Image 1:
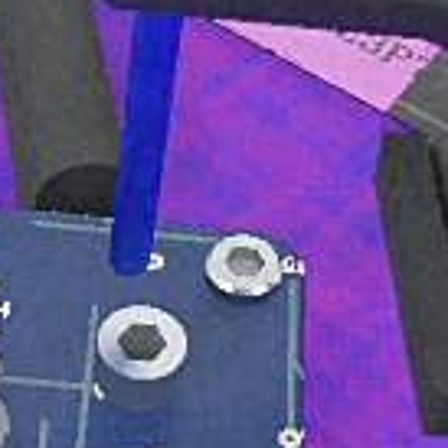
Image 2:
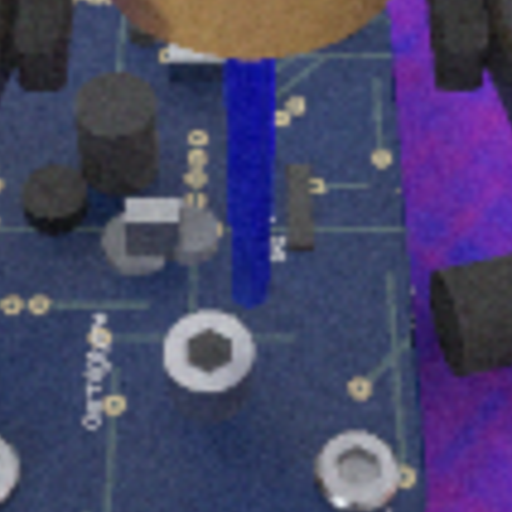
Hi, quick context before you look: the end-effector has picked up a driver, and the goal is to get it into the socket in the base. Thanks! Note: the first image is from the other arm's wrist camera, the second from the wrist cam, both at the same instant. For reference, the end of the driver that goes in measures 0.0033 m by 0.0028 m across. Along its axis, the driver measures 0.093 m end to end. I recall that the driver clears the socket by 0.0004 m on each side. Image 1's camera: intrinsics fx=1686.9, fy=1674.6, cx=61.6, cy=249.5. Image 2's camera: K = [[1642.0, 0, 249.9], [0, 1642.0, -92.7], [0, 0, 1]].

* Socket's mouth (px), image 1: (142, 342)
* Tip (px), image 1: (129, 263)
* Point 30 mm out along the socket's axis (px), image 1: (172, 82)
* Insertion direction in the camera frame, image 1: [-0.03, 0.61, 0.79]
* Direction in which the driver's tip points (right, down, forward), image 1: [-0.04, 0.61, 0.79]
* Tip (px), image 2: (250, 291)
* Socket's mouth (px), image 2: (208, 350)
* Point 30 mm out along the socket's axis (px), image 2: (200, 112)
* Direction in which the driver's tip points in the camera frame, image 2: [0.00, 0.70, 0.71]
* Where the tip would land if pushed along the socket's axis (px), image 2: (250, 332)
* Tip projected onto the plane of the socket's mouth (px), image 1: (124, 307)

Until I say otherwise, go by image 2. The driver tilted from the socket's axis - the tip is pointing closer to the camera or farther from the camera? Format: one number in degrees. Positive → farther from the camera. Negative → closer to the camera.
0.6

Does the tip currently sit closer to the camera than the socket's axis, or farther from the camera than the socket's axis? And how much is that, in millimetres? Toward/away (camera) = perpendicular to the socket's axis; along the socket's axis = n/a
2 mm farther

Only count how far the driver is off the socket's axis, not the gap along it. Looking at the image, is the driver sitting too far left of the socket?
No

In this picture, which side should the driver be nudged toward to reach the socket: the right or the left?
It should be nudged toward the left.
